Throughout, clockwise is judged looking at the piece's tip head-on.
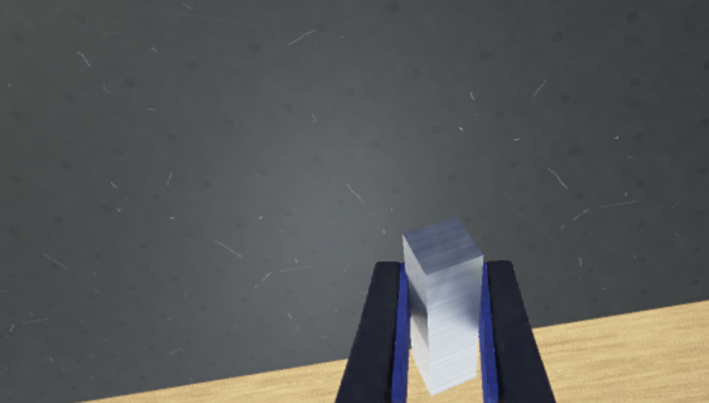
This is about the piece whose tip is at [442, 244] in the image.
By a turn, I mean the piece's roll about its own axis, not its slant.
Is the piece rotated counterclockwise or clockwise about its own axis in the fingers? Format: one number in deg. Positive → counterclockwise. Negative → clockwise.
24
